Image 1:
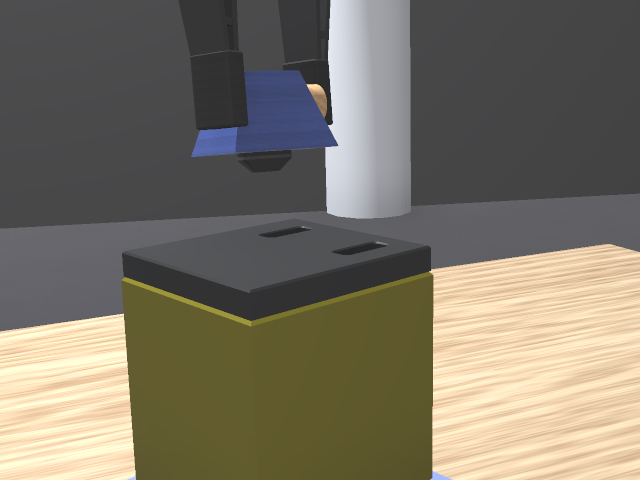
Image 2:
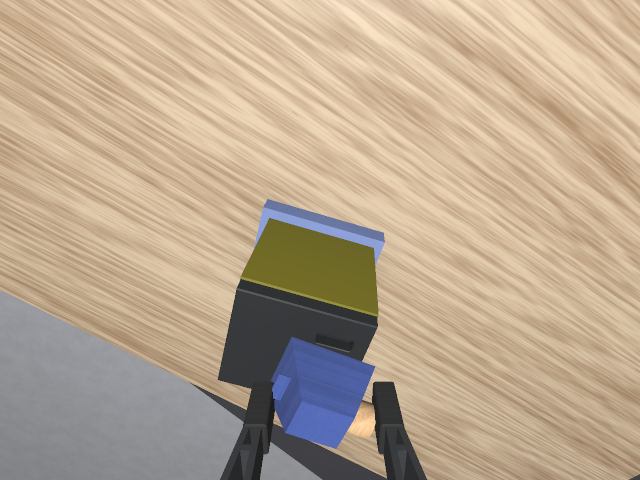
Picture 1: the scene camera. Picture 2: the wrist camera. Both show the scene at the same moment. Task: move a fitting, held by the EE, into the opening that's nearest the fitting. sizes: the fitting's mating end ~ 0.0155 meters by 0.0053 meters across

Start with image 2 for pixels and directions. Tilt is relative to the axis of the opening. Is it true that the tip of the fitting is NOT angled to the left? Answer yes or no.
no
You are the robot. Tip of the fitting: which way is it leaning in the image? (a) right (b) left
b
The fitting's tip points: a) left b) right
a
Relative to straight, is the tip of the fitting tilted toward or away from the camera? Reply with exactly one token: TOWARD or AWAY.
AWAY
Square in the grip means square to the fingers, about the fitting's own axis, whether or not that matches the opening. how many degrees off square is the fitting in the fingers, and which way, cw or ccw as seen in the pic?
23.3° cw
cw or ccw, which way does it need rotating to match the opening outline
ccw
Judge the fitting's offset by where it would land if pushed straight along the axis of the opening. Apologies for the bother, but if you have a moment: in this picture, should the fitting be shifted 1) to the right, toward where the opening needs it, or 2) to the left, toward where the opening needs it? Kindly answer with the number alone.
1
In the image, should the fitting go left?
No
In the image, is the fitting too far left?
Yes
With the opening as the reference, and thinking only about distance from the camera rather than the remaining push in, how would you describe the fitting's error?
Closer to the camera than the target
